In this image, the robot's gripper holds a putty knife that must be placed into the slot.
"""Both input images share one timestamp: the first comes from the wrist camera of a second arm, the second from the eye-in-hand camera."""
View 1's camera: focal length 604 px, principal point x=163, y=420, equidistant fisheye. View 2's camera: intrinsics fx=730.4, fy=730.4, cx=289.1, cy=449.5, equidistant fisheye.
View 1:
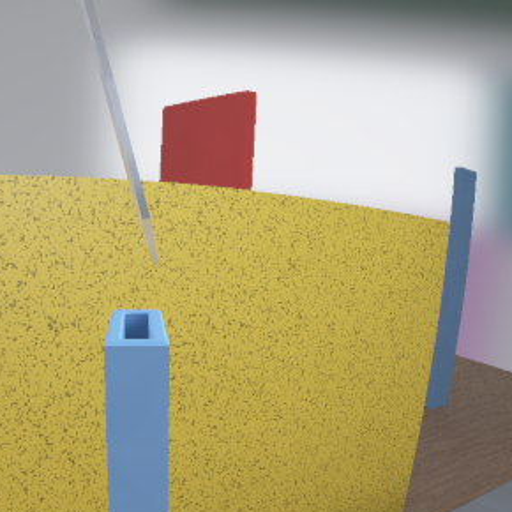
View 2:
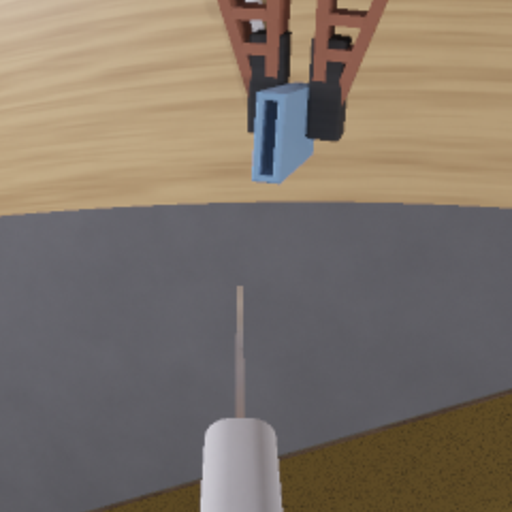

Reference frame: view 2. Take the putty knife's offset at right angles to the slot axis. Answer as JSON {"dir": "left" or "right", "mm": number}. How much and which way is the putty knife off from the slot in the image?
{"dir": "left", "mm": 6.3}
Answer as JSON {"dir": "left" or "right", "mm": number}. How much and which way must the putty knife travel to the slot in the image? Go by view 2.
{"dir": "right", "mm": 6.3}
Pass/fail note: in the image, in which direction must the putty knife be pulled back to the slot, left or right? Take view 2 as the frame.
Right
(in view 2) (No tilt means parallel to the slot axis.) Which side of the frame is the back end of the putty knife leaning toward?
Right
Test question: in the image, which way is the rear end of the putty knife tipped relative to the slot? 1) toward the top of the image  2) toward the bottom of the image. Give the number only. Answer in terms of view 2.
2
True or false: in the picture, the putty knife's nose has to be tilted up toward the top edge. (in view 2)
False
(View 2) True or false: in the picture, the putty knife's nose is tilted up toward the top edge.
True
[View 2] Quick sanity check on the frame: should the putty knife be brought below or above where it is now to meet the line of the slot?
Above
